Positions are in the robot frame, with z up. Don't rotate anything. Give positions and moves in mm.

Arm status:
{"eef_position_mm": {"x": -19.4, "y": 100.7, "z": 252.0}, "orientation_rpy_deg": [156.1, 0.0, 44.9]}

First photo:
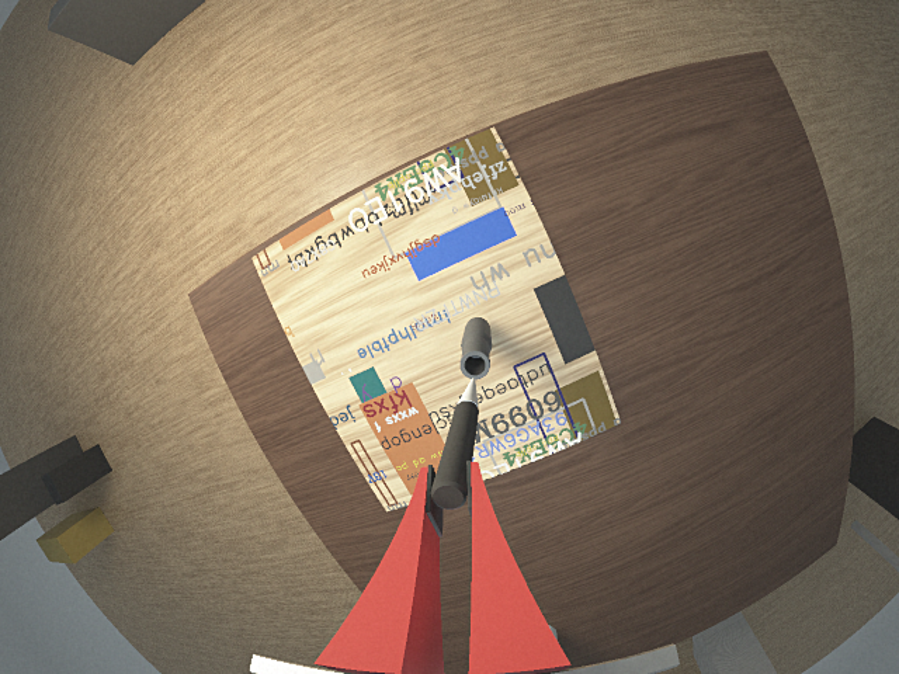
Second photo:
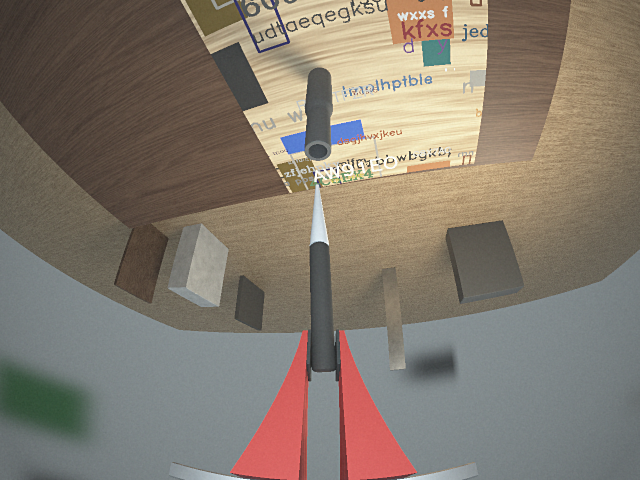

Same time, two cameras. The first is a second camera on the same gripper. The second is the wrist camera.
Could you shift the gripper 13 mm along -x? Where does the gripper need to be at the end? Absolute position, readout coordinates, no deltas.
{"x": -32.4, "y": 100.7, "z": 252.0}
